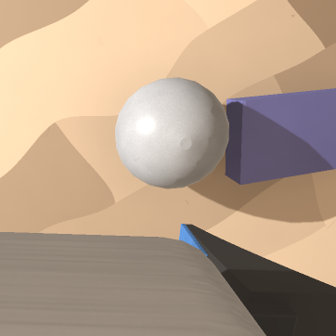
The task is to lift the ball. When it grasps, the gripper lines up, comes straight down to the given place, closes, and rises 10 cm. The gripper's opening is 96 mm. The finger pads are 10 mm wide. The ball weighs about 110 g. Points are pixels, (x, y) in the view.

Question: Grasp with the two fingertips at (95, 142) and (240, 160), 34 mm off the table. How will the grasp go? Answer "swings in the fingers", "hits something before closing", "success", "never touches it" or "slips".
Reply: success
